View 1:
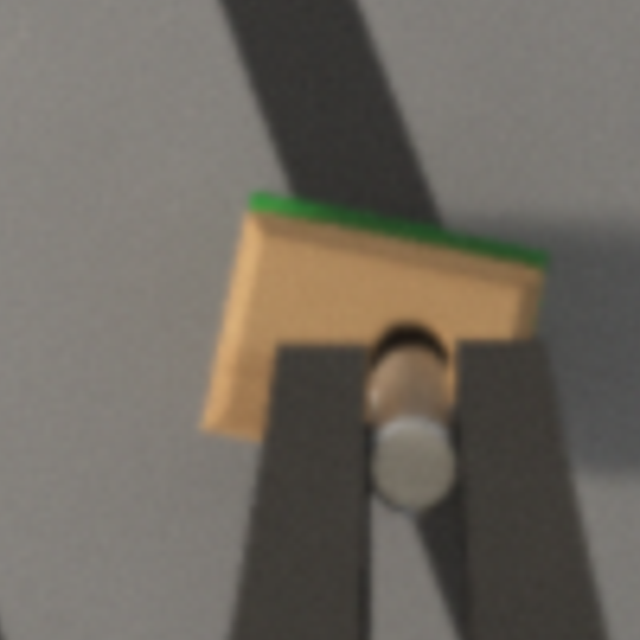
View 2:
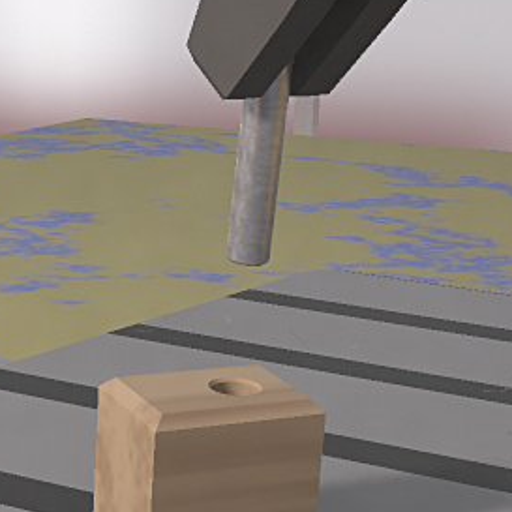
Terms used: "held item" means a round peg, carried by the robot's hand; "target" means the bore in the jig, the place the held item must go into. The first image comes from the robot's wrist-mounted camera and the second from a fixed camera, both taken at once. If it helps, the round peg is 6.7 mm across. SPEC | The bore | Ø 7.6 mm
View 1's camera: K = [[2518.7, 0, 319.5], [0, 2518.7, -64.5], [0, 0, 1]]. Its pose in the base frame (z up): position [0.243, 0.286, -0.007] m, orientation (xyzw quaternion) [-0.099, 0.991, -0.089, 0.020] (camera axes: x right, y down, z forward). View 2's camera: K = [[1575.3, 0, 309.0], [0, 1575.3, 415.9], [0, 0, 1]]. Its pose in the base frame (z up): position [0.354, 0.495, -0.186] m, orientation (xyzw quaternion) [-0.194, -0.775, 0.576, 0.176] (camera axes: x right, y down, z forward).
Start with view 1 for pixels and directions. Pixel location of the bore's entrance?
(411, 363)
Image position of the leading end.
(411, 386)
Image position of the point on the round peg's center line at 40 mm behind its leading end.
(413, 456)
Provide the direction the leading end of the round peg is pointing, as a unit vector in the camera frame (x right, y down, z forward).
[0.03, 0.05, 1.00]
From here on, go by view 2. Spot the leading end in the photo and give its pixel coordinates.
(247, 260)
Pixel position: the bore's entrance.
(235, 386)
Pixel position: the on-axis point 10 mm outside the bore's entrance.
(239, 325)
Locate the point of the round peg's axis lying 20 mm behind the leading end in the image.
(262, 131)
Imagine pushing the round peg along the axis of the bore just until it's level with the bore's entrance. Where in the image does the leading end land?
(237, 387)
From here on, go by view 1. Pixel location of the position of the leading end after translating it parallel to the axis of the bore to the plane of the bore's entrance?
(411, 370)
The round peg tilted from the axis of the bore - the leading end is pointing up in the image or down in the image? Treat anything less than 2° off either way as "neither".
Up
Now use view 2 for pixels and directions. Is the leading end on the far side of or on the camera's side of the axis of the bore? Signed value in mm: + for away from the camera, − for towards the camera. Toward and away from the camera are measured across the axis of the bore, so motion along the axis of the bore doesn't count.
-0.5
